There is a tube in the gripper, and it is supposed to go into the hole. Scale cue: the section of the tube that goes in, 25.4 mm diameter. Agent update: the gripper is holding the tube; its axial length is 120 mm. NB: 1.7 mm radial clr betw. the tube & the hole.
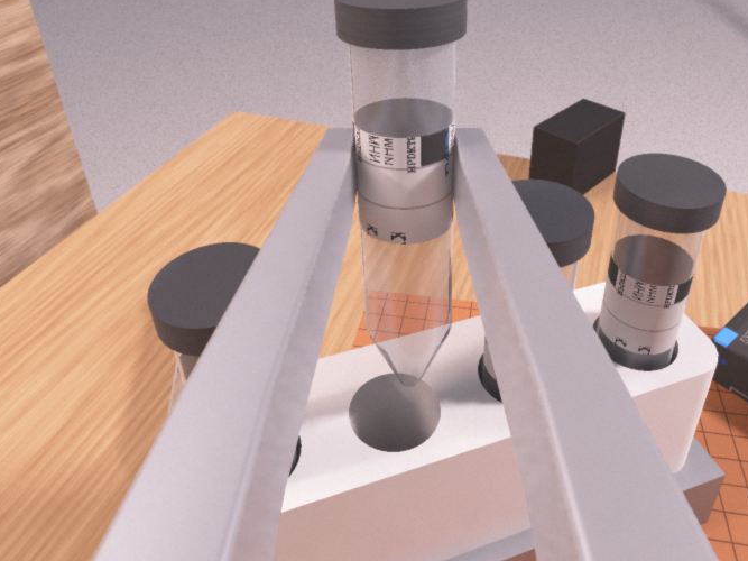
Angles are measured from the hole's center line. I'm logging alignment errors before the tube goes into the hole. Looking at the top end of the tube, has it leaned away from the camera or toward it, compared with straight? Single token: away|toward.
away
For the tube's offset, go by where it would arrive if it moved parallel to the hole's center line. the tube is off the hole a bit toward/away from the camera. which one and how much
away, 3.9 mm
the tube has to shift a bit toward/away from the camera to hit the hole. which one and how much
toward, 3.9 mm
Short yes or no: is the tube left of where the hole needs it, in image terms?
No
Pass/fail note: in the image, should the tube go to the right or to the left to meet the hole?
To the left
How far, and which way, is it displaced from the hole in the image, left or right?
5.1 mm right
